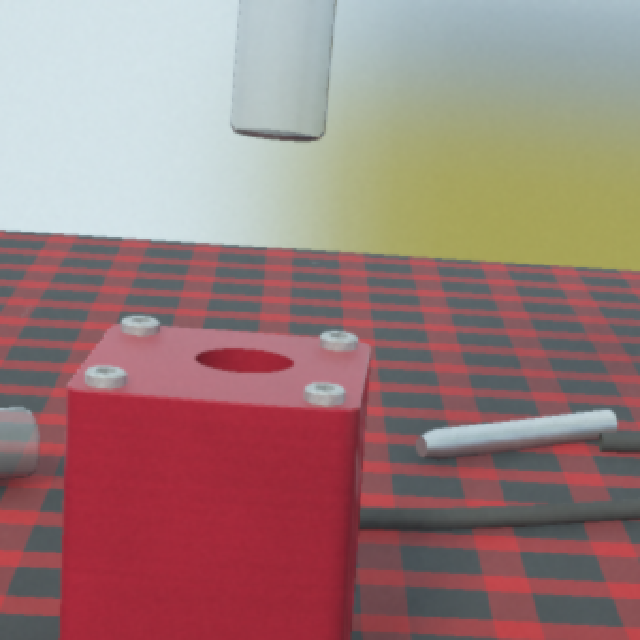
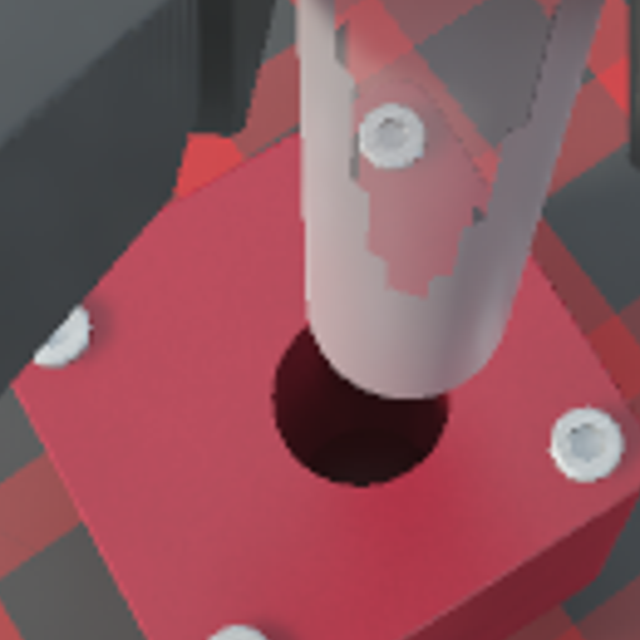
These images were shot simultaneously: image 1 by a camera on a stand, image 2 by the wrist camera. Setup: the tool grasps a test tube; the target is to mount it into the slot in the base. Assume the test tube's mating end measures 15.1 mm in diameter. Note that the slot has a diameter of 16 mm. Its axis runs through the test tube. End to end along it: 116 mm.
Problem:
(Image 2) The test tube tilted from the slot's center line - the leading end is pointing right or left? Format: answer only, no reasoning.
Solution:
left

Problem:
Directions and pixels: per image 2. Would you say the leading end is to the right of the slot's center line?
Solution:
yes

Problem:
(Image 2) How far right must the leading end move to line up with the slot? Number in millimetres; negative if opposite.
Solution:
-4.0

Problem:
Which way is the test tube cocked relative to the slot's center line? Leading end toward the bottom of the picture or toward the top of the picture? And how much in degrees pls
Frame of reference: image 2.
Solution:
up, 1°

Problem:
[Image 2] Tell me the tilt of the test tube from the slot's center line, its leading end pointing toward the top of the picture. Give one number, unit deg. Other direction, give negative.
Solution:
1

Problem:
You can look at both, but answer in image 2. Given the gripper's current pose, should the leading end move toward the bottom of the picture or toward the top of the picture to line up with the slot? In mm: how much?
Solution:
up, 1.1 mm

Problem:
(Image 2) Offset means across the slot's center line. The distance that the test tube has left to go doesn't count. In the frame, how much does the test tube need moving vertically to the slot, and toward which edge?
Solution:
1.1 mm, toward the top edge
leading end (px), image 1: (276, 135)
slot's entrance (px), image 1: (244, 360)
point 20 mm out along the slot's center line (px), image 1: (250, 237)
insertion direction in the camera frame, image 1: [-0.08, 0.96, 0.28]
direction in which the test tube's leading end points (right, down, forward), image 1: [-0.10, 0.96, 0.26]
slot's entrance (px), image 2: (361, 395)
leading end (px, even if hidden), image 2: (408, 299)
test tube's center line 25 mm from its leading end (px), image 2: (421, 201)
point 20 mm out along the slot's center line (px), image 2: (358, 339)
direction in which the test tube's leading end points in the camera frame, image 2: [-0.06, 0.43, 0.90]
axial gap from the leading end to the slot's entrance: 36.1 mm
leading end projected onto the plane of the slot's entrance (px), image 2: (406, 407)
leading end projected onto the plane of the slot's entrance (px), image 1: (264, 357)
